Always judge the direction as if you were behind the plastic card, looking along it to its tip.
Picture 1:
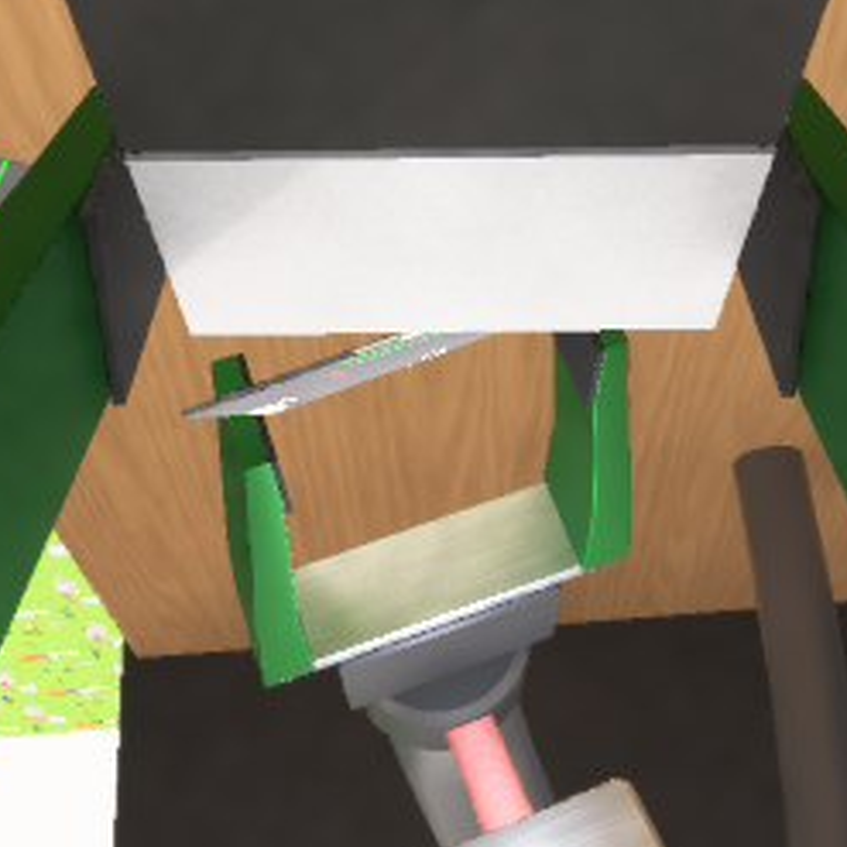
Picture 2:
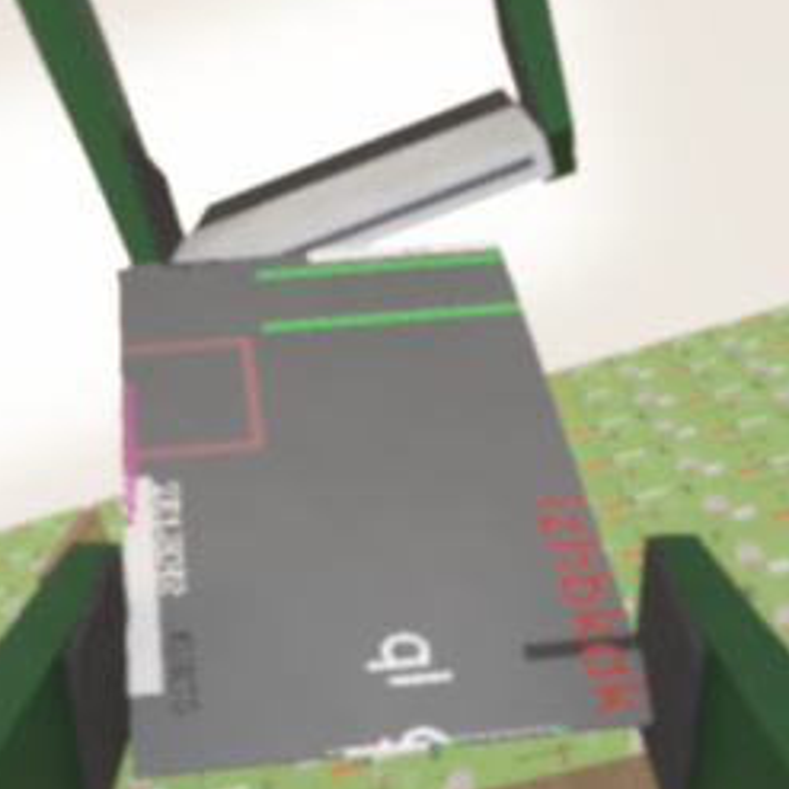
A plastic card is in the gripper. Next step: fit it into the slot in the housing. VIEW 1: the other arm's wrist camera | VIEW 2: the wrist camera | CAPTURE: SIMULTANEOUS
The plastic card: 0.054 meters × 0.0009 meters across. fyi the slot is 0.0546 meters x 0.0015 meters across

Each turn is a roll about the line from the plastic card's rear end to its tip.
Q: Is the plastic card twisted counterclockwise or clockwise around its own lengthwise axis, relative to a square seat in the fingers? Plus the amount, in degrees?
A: clockwise, 2 degrees

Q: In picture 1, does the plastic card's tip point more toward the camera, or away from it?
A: toward
